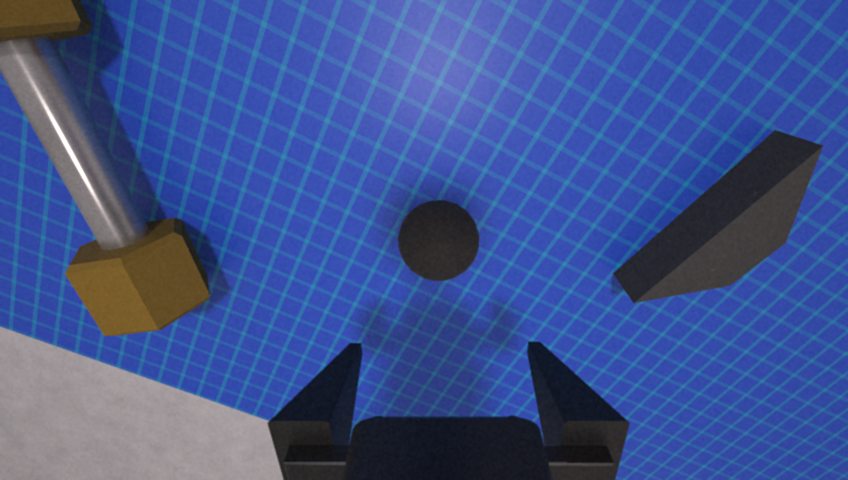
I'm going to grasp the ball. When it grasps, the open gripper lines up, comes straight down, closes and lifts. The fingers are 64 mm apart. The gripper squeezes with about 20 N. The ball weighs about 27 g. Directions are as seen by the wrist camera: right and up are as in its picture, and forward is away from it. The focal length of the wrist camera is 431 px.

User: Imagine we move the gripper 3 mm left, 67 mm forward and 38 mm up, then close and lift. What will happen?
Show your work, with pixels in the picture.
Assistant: Open fingertips: (373, 248) and (491, 245)
Their height above the table: 27 mm
Way in: clear.
The fingers overlap it by 17 mm from their tips.
Width at the pads: 42 mm
Once gripped, the pads press on it about 10° from head-on.
Weight: about 27 g
Center of mass: (438, 240), 1 mm horizontally from the middle of where it's gripped
The pads can hold that.
Answer: It's held firmly, and lifts cleanly.
